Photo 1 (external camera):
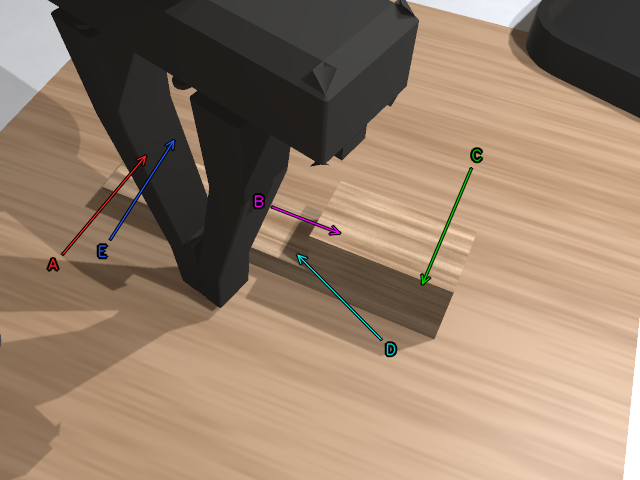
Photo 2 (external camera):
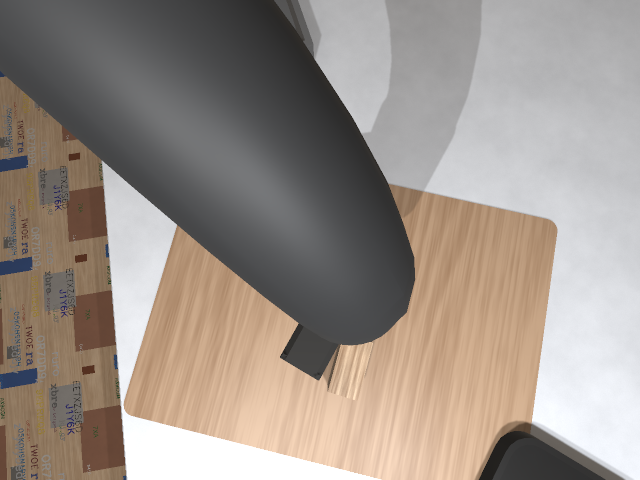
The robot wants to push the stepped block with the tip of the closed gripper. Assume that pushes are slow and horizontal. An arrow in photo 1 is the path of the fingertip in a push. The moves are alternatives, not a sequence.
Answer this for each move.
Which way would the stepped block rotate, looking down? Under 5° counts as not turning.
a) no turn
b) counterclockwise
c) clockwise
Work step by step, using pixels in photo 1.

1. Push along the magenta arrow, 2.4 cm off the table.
Center of mass: (319, 240)
Path: (271, 207) to (339, 233)
The line of the push goes through the center of mass.
That leaves almost no lever to turn it.
Answer: a

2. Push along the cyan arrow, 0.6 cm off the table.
Center of mass: (319, 240)
Path: (381, 339) to (298, 255)
Looking along the push, its line passes 0.8 cm left of the center of mass.
The fingertip meets that side 65° from head-on, so it slides along it, and the force ends up near the center of mass.
Answer: a
